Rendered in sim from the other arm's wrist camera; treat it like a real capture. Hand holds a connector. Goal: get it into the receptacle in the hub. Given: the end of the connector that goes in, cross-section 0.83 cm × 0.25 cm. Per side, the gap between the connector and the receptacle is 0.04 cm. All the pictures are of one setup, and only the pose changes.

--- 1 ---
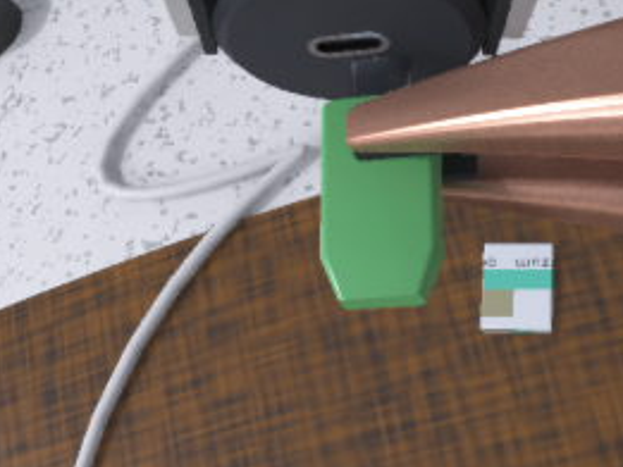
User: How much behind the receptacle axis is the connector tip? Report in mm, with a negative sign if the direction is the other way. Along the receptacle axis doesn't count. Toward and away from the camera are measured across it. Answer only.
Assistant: 1.3
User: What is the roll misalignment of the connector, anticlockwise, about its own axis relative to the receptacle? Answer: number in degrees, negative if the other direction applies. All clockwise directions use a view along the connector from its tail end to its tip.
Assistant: 1
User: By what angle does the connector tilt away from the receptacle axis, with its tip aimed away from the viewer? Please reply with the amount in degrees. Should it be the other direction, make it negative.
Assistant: -1
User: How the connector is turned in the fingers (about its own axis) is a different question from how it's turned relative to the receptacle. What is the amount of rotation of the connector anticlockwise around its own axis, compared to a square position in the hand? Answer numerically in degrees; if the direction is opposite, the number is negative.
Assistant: -3
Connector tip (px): (380, 62)
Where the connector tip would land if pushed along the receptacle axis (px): (380, 50)

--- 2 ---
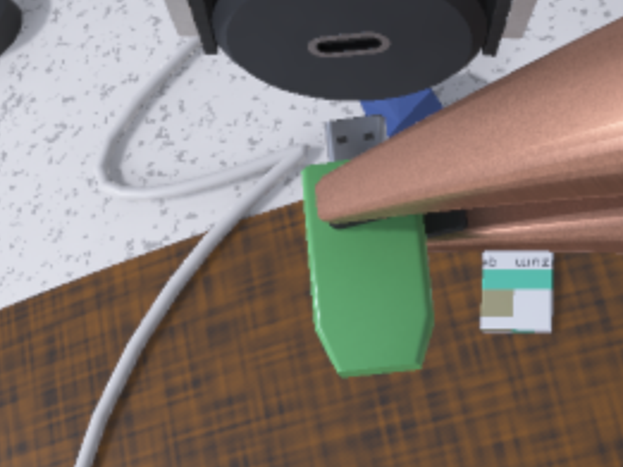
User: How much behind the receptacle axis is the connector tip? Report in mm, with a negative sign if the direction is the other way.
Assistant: 4.2
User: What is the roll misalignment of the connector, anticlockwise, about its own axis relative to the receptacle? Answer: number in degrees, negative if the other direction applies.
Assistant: -4
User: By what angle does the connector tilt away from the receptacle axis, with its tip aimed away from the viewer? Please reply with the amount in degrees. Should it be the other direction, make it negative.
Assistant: -4
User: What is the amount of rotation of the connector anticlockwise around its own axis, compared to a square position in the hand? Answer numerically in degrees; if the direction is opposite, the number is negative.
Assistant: -20
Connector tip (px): (354, 120)
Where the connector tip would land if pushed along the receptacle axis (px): (355, 60)

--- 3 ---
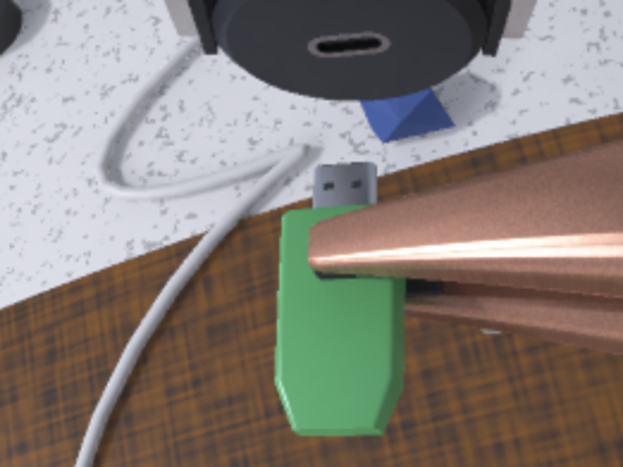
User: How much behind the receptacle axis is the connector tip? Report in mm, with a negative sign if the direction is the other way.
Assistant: 0.0
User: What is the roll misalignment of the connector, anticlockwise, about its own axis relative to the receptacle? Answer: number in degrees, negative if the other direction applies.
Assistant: 0
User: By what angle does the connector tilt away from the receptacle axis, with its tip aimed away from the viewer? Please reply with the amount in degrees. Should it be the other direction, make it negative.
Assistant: 0
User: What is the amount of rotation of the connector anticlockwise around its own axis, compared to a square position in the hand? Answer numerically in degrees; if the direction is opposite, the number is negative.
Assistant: 0
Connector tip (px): (345, 166)
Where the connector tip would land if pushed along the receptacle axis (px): (348, 44)

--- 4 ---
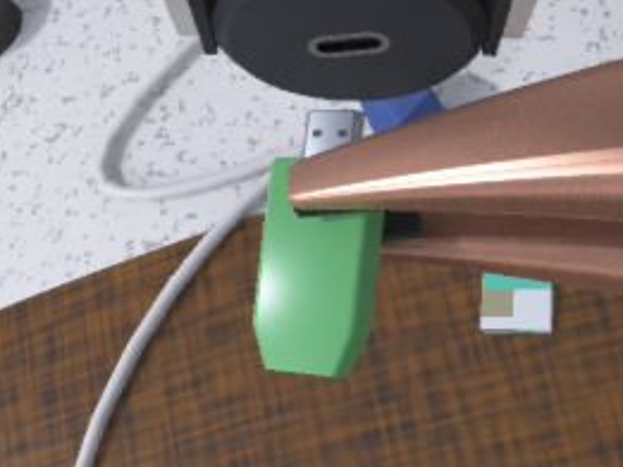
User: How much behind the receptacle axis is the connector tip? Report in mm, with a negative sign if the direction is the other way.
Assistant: 0.4
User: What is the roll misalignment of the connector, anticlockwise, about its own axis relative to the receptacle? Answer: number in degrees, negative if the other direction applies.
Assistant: 9
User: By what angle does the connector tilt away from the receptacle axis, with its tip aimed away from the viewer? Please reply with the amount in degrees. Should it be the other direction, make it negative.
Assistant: -16
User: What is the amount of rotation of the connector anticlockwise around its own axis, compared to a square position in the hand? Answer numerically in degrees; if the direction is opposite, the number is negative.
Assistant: 8
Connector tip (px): (336, 111)
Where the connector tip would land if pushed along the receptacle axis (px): (338, 46)
